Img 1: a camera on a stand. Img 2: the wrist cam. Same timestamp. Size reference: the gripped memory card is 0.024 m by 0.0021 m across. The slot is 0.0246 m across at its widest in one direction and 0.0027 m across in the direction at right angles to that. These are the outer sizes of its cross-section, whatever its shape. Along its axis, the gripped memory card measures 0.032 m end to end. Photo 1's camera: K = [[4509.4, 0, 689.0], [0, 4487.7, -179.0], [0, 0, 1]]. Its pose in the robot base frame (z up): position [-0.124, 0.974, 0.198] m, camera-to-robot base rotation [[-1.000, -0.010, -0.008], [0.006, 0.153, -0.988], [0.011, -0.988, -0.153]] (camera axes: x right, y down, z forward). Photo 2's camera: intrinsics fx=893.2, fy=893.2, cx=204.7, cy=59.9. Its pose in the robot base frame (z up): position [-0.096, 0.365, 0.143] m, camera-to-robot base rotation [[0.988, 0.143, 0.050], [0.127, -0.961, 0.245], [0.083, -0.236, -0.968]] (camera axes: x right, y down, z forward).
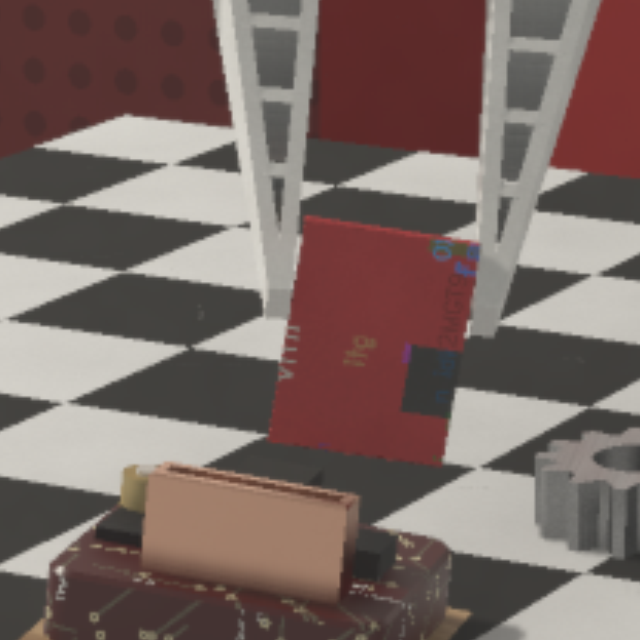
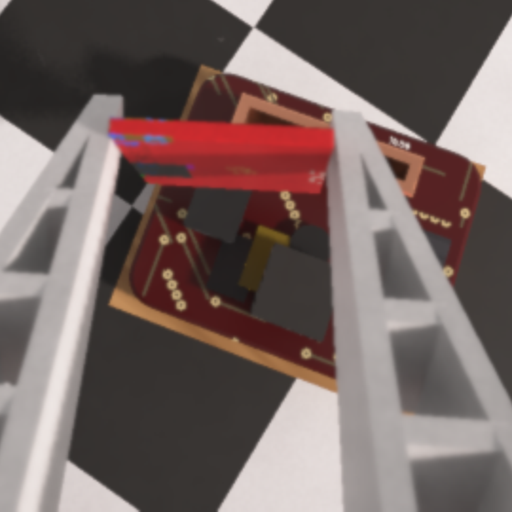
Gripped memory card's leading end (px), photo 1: (355, 452)
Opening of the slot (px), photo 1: (254, 483)
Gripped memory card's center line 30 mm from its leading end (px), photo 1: (390, 244)
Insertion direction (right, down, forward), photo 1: [-0.11, 0.98, 0.17]
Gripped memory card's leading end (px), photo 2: (233, 181)
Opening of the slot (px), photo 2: (326, 143)
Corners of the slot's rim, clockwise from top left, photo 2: (249, 106), (410, 164), (404, 181), (243, 123)
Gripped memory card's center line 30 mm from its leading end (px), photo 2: (221, 135)
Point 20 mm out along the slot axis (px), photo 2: (346, 114)
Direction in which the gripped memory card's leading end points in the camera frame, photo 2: [0.08, 0.29, 0.95]
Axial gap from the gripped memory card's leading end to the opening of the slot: 3.3 mm
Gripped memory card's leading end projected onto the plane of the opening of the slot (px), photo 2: (233, 184)
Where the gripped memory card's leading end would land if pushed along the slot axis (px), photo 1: (352, 475)
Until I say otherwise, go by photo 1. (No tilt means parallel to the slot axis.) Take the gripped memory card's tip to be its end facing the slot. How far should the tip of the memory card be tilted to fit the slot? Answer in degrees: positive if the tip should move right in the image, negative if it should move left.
+4°
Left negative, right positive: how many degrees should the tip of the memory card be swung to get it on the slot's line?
4°
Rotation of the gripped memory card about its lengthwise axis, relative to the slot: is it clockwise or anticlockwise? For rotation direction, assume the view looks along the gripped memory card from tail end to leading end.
Anticlockwise
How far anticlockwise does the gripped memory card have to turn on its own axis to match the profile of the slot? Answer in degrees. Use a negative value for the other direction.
-16
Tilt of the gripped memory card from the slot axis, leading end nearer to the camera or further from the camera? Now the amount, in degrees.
Further, 1°
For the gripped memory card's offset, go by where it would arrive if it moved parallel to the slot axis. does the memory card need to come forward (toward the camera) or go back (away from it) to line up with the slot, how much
forward, 6.9 mm
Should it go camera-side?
Yes.
